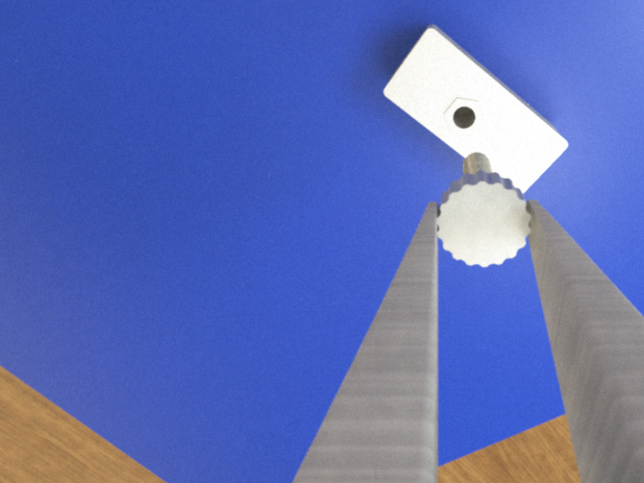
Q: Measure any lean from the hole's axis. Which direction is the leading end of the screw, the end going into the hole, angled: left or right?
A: right
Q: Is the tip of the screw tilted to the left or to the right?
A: The tip is tilted to the right.
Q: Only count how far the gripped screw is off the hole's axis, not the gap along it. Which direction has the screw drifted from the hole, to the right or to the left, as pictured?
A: It has drifted to the right.
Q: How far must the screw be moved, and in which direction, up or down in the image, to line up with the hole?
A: 3 mm up
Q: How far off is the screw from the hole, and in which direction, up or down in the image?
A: 3 mm down
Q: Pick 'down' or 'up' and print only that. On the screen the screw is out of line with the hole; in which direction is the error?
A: down
